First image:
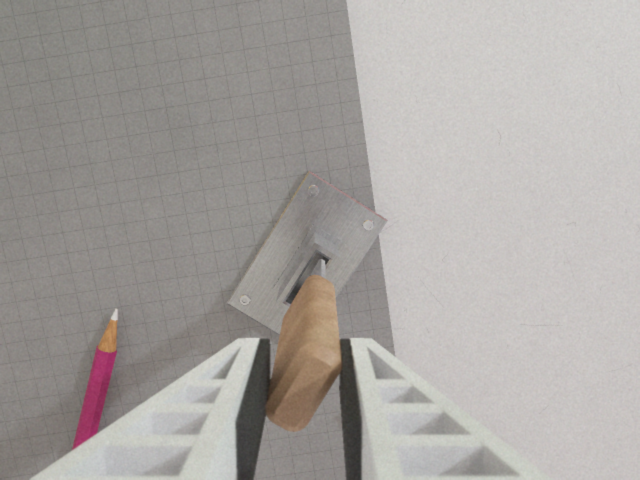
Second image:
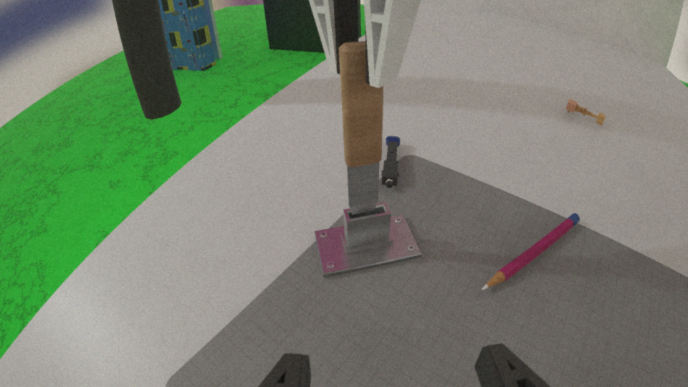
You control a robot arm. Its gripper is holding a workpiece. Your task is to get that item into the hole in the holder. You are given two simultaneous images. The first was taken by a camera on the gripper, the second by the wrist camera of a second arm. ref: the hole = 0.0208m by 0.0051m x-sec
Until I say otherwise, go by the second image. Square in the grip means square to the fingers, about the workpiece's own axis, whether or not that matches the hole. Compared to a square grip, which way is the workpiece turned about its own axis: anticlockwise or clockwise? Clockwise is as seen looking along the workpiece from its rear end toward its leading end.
Clockwise
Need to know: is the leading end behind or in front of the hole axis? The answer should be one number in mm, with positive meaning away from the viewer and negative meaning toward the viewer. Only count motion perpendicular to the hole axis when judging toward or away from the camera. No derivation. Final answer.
-0.5
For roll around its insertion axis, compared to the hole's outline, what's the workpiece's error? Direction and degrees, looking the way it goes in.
Counterclockwise 2°
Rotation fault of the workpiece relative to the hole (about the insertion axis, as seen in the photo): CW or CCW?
CCW
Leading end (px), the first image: (310, 276)
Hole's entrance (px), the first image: (307, 281)
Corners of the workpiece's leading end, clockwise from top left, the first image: (319, 259), (321, 260), (301, 293), (299, 292)
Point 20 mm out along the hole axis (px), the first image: (305, 296)
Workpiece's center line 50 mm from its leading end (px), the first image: (307, 318)
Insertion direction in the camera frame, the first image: [0.00, -0.17, 0.99]
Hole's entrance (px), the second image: (366, 211)
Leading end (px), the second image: (363, 212)
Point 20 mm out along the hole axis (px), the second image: (367, 185)
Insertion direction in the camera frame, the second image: [0.04, 0.75, 0.66]
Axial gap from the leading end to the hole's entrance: 0.2 mm
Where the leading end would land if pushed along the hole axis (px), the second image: (363, 212)
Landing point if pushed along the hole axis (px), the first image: (310, 276)
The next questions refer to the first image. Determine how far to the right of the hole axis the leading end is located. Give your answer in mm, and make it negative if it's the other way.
1.2
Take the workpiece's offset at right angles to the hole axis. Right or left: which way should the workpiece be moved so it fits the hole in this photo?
left
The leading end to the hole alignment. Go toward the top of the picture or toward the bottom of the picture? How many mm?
Down, 1.8 mm
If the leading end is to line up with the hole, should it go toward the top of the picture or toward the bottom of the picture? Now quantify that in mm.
Down, 1.8 mm
